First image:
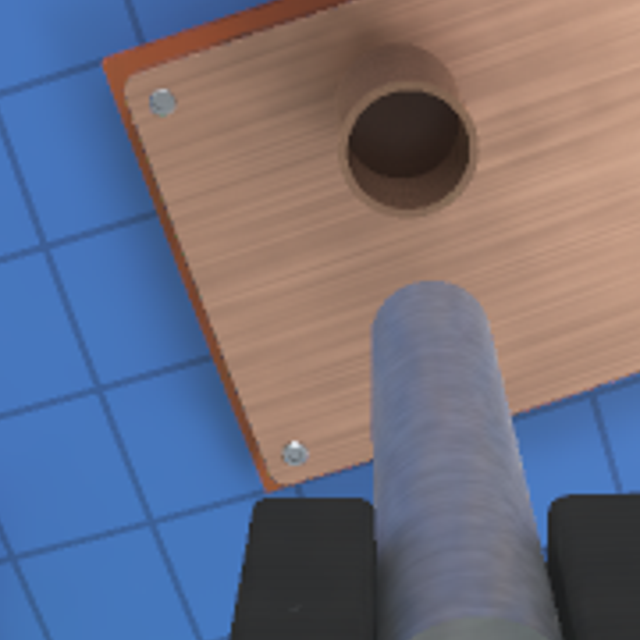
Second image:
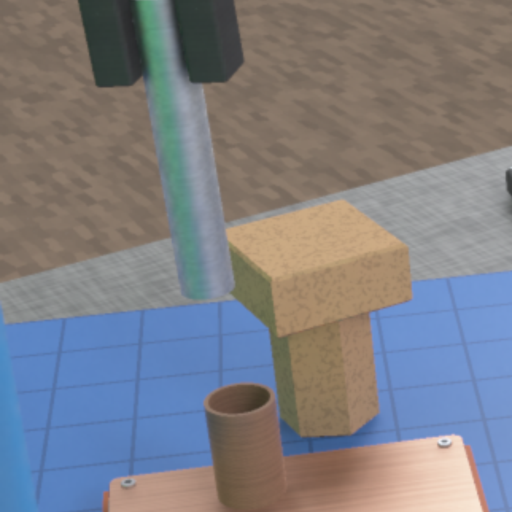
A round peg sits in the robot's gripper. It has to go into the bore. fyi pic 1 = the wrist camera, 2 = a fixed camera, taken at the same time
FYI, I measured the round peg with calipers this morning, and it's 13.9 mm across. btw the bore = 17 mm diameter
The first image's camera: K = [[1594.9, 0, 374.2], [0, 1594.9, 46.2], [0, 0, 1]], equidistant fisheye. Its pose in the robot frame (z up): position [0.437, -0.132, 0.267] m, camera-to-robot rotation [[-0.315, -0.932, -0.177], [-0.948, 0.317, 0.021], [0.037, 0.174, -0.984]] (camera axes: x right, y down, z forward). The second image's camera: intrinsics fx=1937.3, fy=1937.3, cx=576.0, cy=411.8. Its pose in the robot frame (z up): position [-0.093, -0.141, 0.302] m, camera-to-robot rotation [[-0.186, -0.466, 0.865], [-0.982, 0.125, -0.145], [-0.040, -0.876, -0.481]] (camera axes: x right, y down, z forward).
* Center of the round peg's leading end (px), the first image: (430,337)
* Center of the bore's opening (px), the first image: (408,150)
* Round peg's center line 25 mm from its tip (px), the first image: (440,419)
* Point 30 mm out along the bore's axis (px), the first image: (423,210)
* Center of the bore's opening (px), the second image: (239,399)
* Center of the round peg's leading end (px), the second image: (207,288)
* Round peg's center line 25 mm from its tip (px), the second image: (192,197)
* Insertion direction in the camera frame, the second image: [0.04, 0.88, 0.48]
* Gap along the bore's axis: 39.3 mm
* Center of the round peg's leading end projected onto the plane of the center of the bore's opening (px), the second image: (227,421)
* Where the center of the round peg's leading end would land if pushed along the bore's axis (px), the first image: (410,238)
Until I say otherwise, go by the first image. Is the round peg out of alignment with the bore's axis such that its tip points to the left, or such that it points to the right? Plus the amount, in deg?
Right, 1°
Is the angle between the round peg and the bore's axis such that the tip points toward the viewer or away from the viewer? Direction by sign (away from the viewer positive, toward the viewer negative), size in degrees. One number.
+1
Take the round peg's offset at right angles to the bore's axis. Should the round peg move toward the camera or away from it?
toward
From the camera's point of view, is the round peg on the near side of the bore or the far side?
The far side.
